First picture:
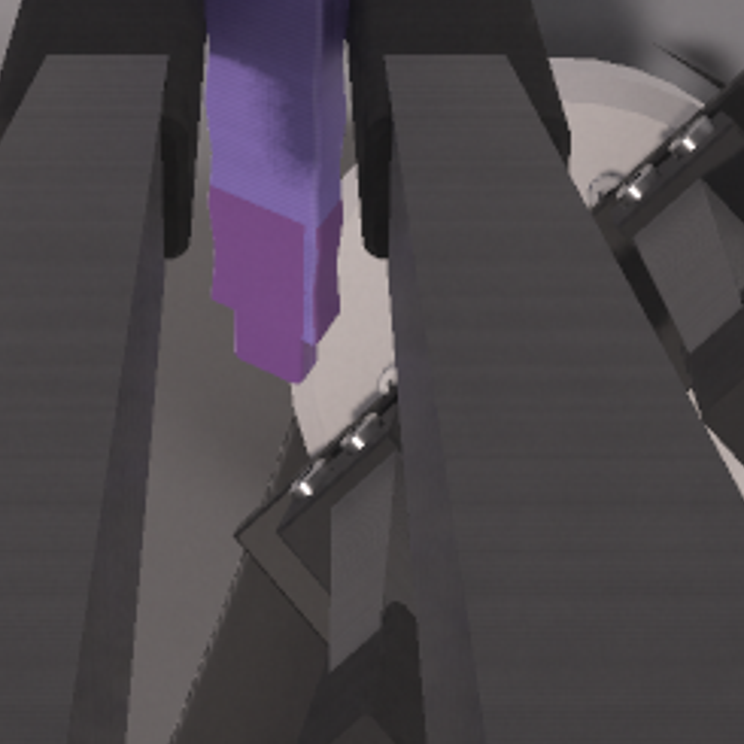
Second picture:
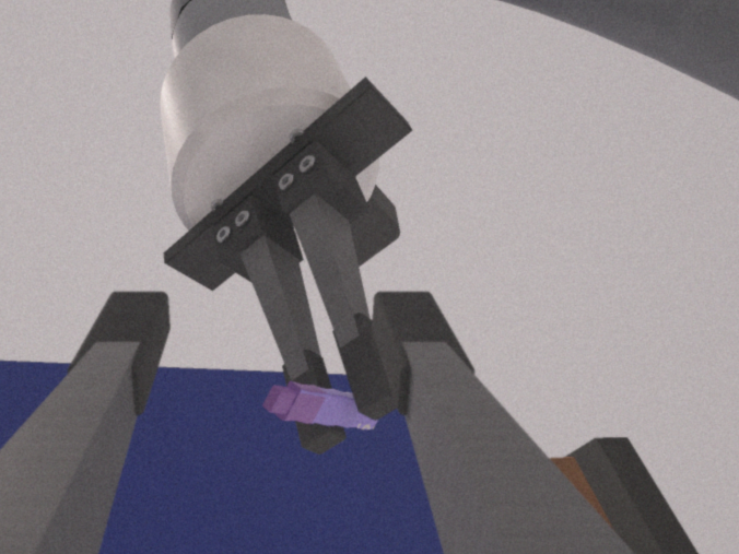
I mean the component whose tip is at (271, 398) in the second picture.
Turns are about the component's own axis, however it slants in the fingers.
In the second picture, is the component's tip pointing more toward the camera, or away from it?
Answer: Toward
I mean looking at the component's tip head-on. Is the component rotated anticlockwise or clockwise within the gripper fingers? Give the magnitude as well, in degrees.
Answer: 30 degrees anticlockwise
